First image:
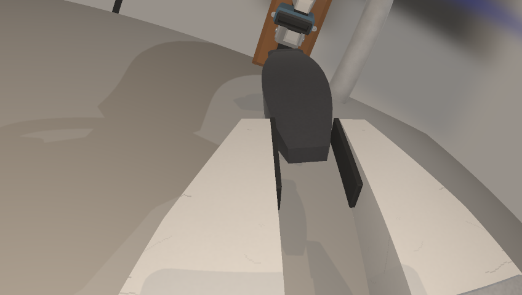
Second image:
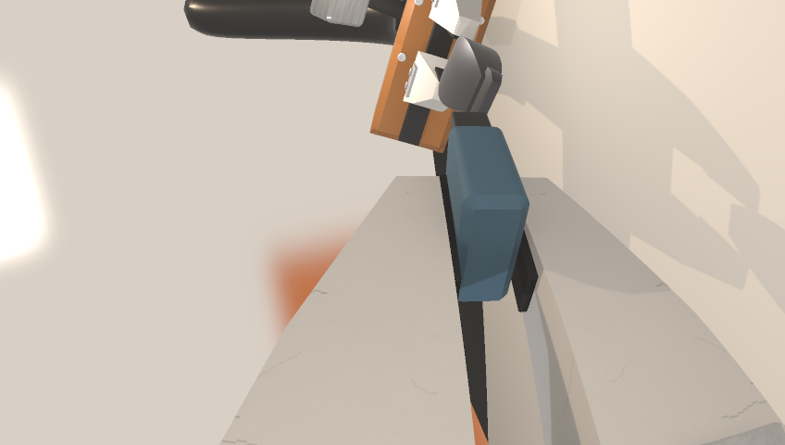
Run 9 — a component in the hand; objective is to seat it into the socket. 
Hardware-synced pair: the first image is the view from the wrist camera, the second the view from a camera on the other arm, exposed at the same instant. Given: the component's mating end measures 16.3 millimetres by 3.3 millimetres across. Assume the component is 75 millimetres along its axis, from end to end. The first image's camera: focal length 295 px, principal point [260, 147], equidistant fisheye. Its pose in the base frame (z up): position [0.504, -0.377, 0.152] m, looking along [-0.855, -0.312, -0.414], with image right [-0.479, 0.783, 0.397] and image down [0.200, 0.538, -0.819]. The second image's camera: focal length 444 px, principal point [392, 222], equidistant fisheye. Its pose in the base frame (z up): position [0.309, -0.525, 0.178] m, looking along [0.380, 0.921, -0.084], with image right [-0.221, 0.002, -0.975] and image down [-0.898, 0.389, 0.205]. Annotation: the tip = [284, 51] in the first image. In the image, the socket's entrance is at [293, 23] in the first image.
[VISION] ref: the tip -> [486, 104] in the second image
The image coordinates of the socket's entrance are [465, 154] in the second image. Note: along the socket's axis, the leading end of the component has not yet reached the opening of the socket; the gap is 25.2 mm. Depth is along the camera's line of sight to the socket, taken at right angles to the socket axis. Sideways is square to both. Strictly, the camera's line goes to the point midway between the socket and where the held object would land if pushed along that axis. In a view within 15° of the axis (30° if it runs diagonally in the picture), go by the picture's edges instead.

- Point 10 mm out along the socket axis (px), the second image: [459, 131]
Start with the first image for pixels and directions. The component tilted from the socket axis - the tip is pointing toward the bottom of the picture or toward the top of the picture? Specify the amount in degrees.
4° up
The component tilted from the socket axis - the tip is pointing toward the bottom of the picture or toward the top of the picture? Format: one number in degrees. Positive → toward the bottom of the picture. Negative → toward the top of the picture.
-4
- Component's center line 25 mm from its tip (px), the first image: [290, 73]
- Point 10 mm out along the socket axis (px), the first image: [292, 27]
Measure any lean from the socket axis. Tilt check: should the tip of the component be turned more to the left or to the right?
right
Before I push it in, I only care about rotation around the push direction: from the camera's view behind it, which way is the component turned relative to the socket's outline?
Counterclockwise
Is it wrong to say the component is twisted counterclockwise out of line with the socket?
No
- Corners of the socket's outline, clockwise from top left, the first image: [279, 15], [309, 25], [306, 32], [277, 22]
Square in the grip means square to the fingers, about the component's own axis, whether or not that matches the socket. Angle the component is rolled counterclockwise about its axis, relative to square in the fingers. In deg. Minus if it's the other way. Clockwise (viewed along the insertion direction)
5
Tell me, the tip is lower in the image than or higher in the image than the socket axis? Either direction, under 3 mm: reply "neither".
Lower
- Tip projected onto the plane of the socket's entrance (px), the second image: [506, 154]
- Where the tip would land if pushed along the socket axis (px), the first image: [287, 38]
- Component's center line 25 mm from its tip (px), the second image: [473, 83]
